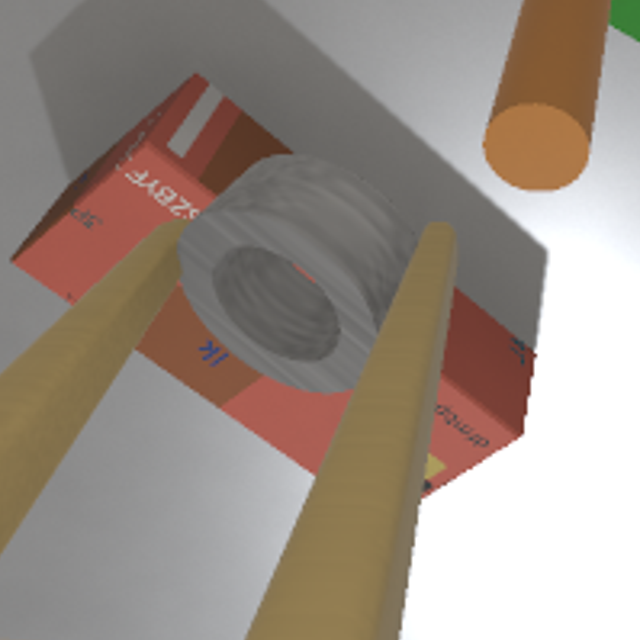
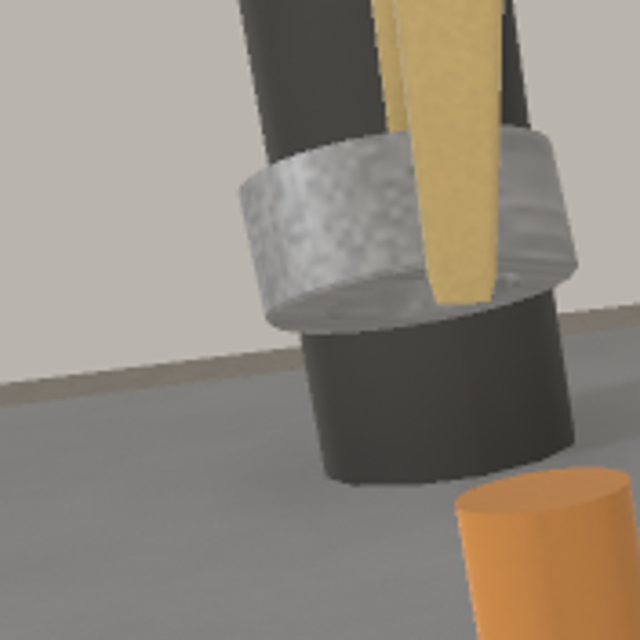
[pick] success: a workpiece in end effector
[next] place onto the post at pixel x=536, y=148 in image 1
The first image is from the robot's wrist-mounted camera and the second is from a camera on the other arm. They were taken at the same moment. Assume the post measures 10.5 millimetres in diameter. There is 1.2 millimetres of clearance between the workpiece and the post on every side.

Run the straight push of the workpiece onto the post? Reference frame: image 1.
Not yet. Swing the workpiece's back end 17° right and 8° towards the camera, pivoting on its leading end. Shift the workpiece 15.6 mm right and 10.0 mm towards the camera. Then guide it straight on.
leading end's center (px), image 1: [332, 243]
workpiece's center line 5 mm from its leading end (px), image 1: [300, 278]
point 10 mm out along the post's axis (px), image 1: [522, 211]
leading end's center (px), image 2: [425, 297]
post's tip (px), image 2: [543, 490]
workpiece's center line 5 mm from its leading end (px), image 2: [409, 223]
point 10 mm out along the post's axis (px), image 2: [517, 328]
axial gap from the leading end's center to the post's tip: 10.0 mm
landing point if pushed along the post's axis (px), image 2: [450, 443]
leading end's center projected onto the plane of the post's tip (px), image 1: [359, 180]
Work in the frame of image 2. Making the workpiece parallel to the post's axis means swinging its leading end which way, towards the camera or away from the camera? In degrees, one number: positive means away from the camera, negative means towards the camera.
+18
